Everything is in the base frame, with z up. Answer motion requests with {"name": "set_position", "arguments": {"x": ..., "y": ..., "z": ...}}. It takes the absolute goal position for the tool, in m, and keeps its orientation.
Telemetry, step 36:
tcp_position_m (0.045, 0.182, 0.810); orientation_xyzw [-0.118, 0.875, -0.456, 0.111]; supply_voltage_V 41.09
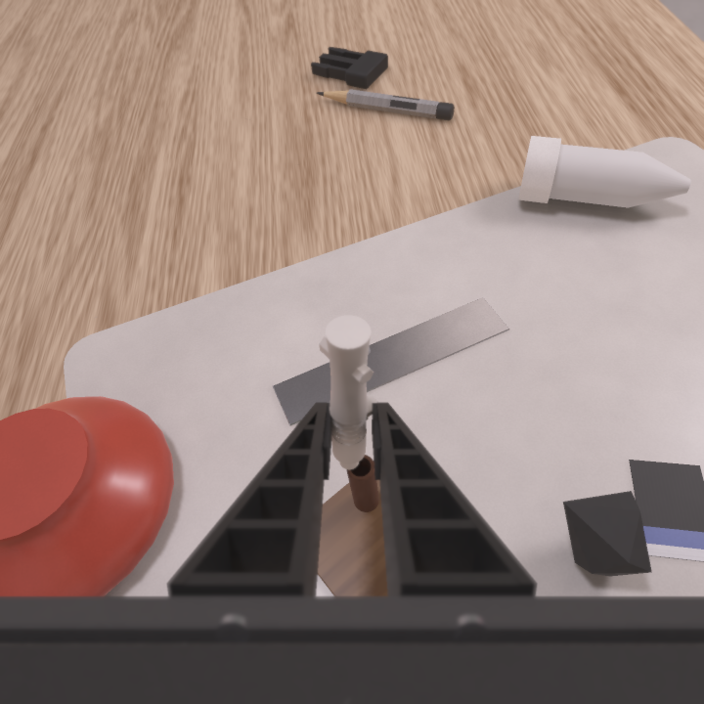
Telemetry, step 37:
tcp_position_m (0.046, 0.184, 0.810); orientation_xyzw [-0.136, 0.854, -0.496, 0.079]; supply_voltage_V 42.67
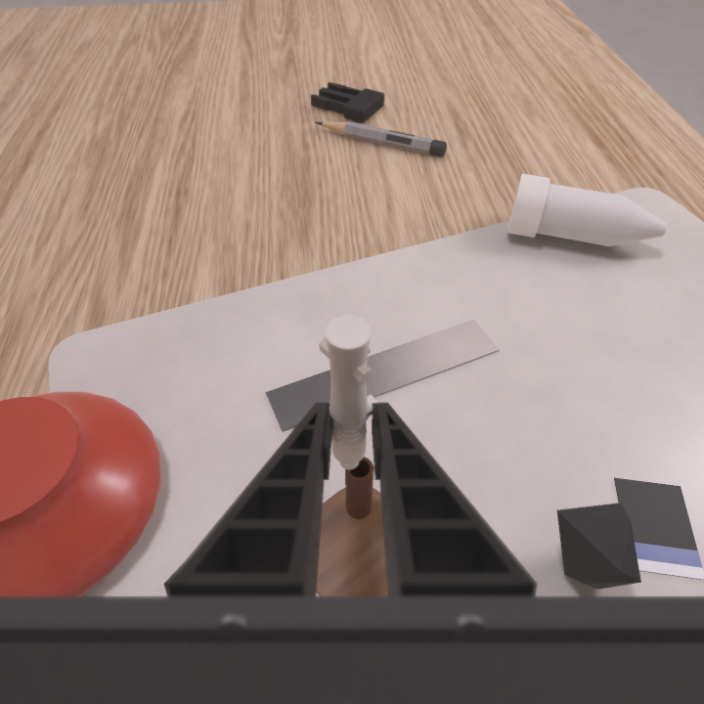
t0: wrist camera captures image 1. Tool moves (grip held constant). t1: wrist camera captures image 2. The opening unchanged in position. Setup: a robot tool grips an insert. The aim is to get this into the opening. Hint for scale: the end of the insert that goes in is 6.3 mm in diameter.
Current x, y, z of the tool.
(0.046, 0.184, 0.810)
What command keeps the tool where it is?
{"name": "set_position", "arguments": {"x": 0.046, "y": 0.184, "z": 0.810}}
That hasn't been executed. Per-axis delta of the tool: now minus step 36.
(0.001, 0.002, 0.000)
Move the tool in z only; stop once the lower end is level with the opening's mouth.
{"name": "set_position", "arguments": {"x": 0.046, "y": 0.184, "z": 0.806}}
